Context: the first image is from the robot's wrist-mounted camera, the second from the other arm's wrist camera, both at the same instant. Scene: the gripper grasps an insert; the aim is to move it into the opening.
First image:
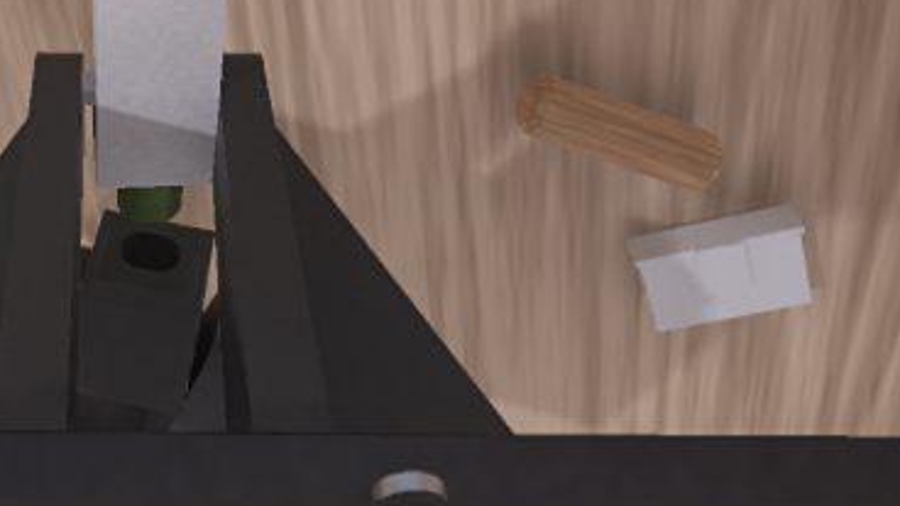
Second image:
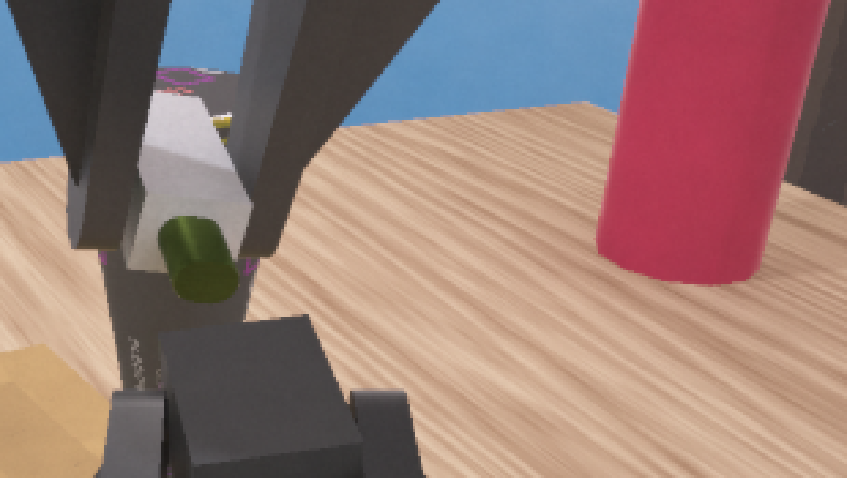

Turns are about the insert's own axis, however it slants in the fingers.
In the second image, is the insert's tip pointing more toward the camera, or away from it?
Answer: toward
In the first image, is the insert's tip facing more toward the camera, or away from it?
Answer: away
